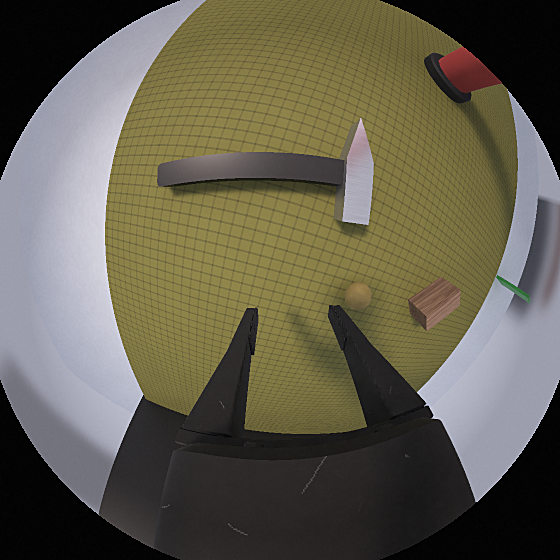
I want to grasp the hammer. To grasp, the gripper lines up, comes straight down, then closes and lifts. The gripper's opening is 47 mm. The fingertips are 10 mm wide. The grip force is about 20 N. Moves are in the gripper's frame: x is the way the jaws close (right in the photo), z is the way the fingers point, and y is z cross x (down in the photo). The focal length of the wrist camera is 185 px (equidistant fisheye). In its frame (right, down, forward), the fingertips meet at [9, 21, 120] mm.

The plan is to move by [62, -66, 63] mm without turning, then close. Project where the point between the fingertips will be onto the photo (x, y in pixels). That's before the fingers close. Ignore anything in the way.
[354, 208]

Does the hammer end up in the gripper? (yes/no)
yes
